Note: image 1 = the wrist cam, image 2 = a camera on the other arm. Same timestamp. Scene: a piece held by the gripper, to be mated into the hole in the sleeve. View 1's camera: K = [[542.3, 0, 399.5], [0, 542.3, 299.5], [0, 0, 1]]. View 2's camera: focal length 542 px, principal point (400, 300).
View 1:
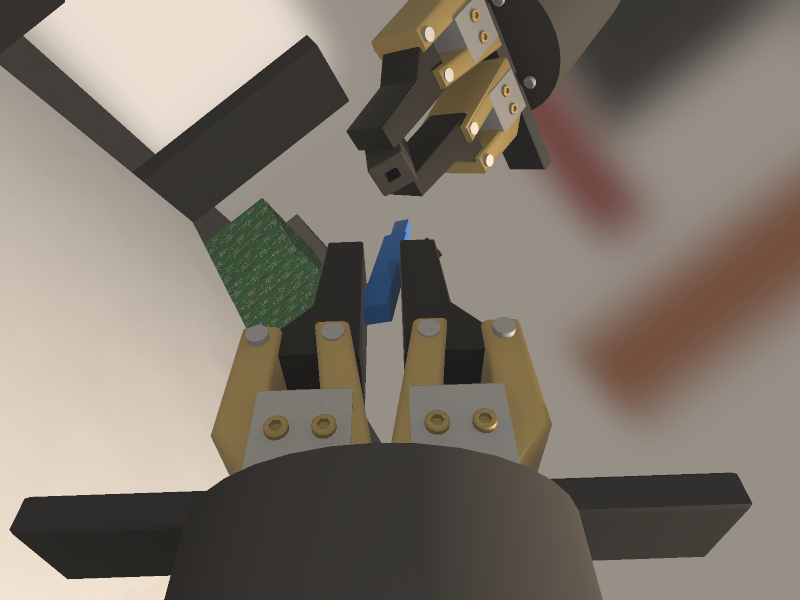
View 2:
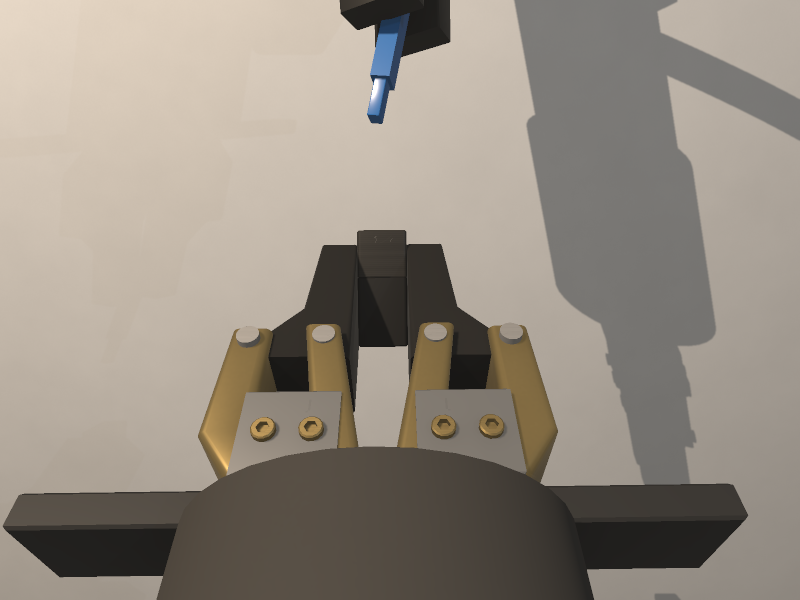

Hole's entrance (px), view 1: (392, 174)
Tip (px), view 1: (403, 224)
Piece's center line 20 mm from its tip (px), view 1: (392, 259)
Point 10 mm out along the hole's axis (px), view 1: (395, 189)
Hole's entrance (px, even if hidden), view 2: (382, 232)
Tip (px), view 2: (374, 119)
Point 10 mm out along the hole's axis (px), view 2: (381, 193)
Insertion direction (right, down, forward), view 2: [0.01, 1.00, 0.01]
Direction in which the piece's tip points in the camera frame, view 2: [-0.18, 0.97, -0.17]
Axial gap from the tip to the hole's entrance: 29.0 mm
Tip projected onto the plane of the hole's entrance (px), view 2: (376, 233)
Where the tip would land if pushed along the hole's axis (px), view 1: (393, 179)

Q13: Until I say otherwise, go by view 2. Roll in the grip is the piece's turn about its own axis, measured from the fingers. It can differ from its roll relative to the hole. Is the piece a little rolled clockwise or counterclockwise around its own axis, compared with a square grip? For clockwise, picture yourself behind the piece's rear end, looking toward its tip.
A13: Counterclockwise

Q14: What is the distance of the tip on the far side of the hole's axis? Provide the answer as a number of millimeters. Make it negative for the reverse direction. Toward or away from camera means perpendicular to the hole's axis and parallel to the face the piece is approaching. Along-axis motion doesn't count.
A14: 0.6

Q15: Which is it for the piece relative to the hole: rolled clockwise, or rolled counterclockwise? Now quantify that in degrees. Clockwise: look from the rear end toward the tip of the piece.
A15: 12° clockwise

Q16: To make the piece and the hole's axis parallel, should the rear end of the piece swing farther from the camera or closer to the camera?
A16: Closer

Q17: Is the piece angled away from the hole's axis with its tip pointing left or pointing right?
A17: Left

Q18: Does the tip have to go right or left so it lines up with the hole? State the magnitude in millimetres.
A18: 1.6 mm right

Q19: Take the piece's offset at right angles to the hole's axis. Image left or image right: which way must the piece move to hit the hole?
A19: Image right

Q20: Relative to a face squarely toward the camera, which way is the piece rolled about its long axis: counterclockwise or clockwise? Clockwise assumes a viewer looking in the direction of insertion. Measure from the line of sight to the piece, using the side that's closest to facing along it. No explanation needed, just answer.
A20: Clockwise

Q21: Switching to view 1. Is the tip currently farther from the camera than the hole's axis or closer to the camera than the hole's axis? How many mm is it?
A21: 1.7 mm farther
